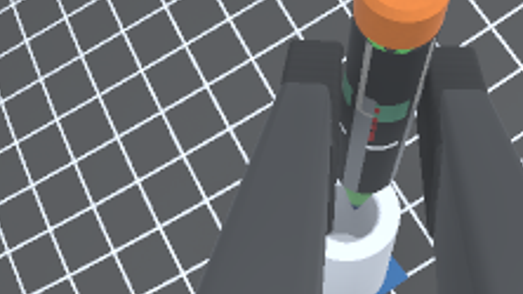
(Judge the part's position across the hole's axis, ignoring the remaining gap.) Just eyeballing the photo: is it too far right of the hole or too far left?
It's too far right.
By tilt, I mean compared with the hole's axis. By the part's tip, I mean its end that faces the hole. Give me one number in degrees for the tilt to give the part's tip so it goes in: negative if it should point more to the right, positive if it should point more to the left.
-2°
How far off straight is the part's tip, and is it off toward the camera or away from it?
3°, away from the camera
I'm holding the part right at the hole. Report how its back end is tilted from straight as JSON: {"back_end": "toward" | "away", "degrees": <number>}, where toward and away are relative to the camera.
{"back_end": "toward", "degrees": 3}
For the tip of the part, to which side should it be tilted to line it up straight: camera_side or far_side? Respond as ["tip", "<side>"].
["tip", "camera_side"]
